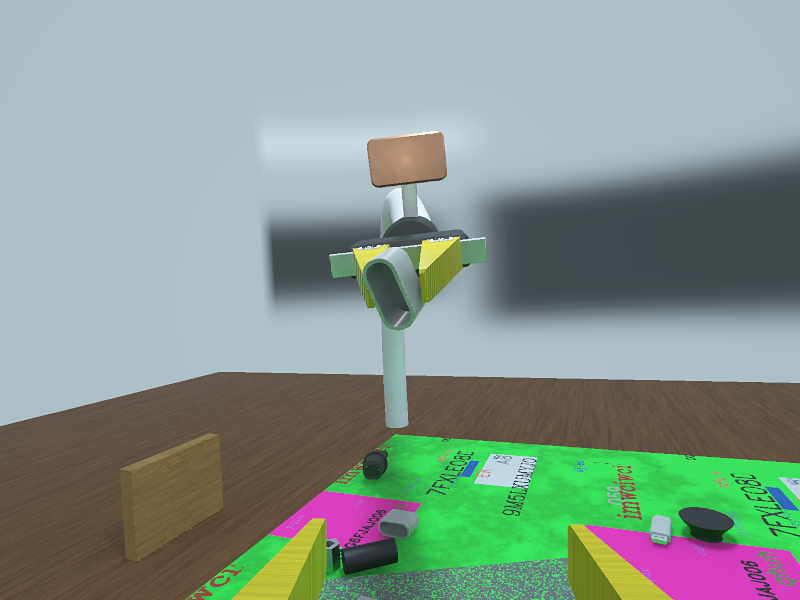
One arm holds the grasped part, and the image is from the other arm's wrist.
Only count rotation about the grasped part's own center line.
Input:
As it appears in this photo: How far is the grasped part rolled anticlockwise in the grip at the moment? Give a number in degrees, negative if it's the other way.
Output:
17.5
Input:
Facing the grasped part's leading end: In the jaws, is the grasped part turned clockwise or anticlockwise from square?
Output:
anticlockwise
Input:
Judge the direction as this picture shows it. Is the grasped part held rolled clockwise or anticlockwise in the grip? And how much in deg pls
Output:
17.5 deg anticlockwise
